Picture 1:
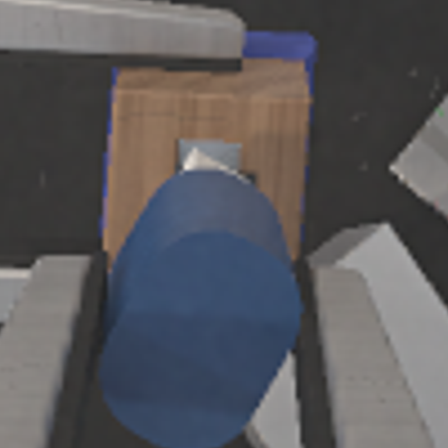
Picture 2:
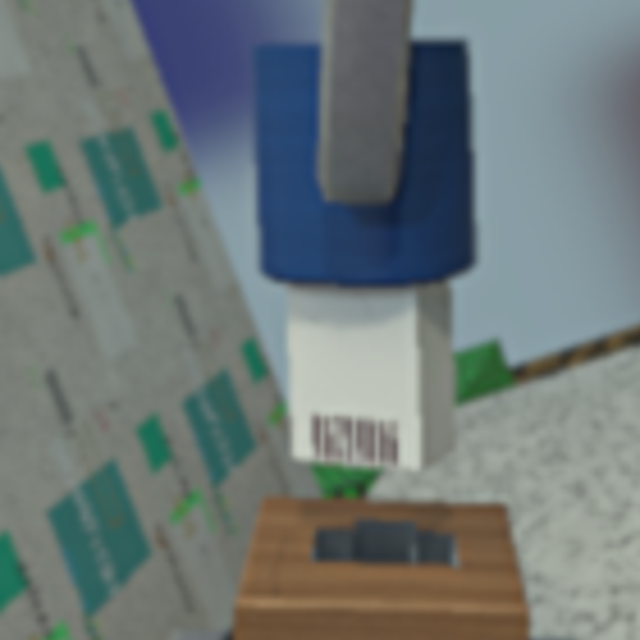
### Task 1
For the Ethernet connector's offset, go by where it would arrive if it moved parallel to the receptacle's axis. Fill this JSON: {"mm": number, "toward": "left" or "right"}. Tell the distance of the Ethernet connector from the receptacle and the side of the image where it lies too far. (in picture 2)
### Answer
{"mm": 1.2, "toward": "left"}

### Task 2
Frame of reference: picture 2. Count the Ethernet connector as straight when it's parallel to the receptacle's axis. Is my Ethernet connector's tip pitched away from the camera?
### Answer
No.

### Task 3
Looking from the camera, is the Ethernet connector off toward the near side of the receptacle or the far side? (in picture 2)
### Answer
Near side

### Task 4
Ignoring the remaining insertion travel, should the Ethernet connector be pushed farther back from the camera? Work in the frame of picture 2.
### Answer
Yes.

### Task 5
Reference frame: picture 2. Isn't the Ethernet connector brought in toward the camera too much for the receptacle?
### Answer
Yes

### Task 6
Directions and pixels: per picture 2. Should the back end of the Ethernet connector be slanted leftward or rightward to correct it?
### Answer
It should be slanted rightward.

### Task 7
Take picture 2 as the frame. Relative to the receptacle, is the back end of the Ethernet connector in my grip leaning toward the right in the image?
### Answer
No
